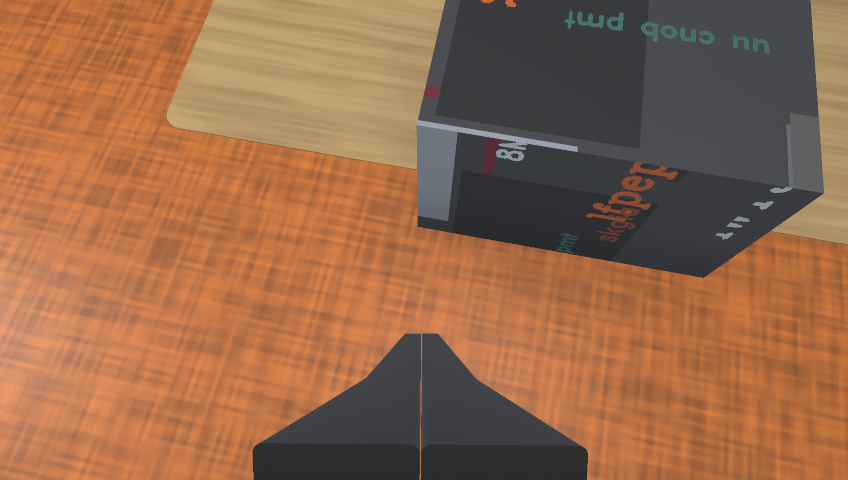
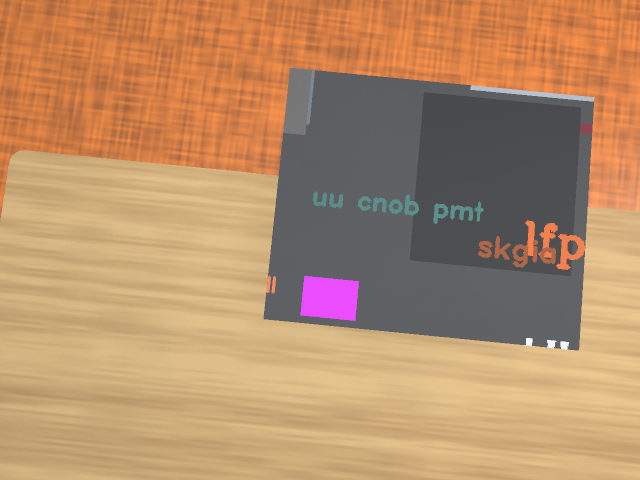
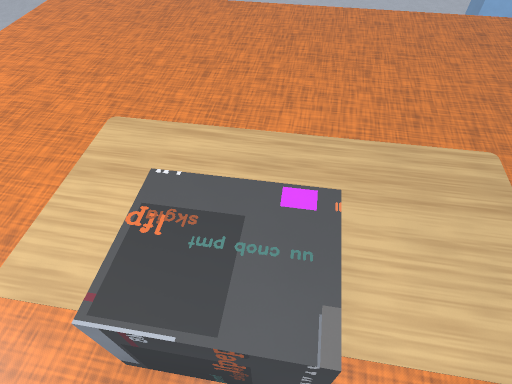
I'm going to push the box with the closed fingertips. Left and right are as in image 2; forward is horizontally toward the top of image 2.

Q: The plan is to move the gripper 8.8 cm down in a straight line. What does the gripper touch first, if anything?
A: The table
